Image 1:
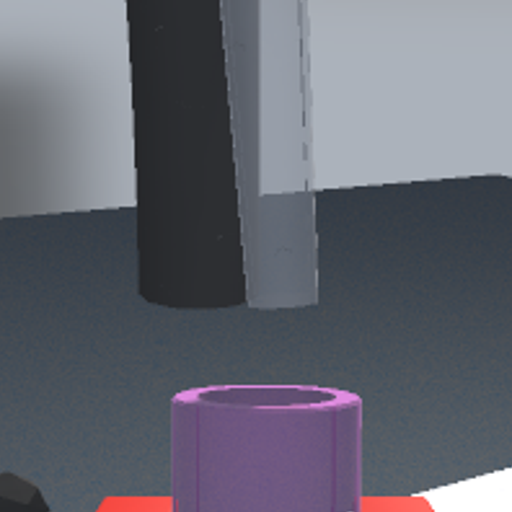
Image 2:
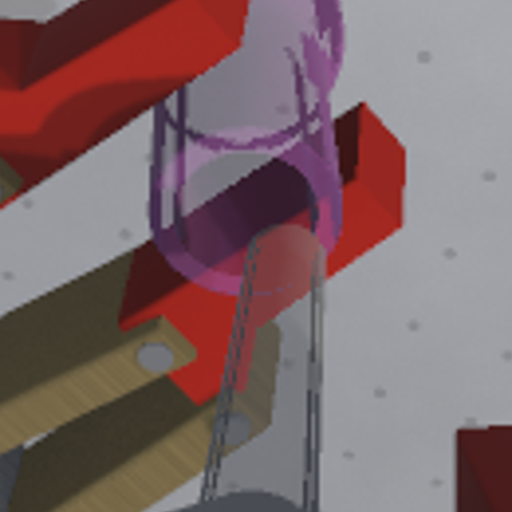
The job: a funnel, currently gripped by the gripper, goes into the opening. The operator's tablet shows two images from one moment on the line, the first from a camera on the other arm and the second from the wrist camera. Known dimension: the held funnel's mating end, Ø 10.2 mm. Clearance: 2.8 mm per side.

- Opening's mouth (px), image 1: (266, 395)
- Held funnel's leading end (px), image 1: (283, 303)
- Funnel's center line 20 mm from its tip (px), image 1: (271, 128)
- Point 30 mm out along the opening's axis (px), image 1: (268, 127)
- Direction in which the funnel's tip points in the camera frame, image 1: [0.07, 0.98, 0.16]
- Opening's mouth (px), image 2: (246, 215)
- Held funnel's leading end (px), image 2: (286, 257)
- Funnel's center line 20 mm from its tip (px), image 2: (274, 366)
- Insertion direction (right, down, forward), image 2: [-0.01, -0.51, 0.86]
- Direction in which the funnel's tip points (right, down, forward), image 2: [0.09, -0.49, 0.87]
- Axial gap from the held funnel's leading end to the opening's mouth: 10.3 mm
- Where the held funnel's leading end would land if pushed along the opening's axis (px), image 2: (282, 208)
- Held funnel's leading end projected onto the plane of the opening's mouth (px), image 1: (282, 391)
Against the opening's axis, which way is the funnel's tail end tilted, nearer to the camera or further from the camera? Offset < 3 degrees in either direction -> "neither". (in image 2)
neither
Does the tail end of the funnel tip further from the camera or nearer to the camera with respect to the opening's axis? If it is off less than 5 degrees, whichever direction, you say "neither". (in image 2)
neither
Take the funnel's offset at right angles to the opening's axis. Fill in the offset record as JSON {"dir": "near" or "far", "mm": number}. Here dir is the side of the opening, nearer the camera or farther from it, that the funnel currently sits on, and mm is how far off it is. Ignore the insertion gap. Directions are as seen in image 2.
{"dir": "near", "mm": 0.7}
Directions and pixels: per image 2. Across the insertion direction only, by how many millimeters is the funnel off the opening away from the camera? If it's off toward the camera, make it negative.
-0.7 mm
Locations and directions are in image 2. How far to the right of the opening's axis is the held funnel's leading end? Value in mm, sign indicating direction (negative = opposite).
4.0
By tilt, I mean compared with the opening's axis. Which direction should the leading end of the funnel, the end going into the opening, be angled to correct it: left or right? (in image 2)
left
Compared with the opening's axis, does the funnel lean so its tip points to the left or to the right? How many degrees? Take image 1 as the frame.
4.1 degrees right
